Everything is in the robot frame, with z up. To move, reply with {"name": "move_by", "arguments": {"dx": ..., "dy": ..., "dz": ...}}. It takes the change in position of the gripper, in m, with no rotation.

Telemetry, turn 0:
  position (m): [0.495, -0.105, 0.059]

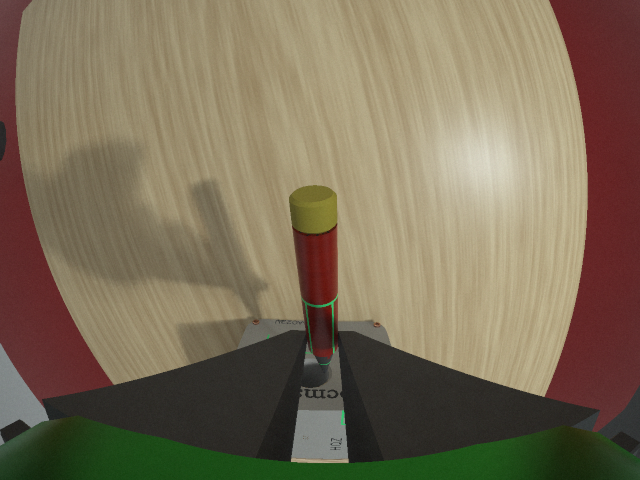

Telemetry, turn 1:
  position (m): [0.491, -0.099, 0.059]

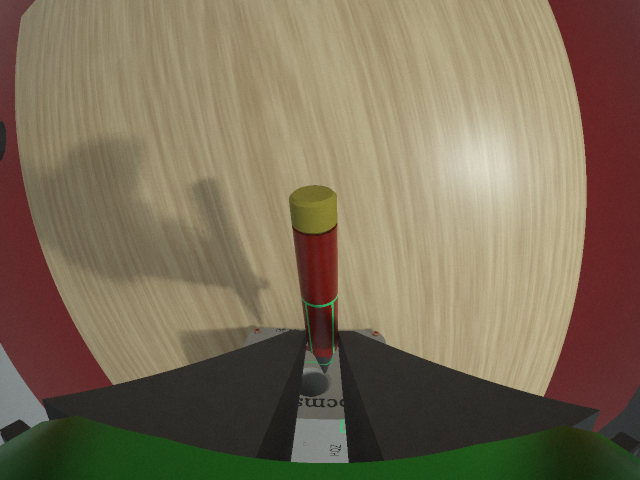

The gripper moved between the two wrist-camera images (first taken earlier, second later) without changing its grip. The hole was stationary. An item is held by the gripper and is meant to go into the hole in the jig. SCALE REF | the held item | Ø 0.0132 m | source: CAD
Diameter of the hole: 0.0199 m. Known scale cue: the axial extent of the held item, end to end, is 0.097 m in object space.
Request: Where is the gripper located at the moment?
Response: [0.491, -0.099, 0.059]

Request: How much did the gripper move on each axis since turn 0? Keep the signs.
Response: [-0.004, 0.006, 0.000]

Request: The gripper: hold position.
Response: {"name": "move_by", "arguments": {"dx": 0.000, "dy": 0.000, "dz": 0.000}}
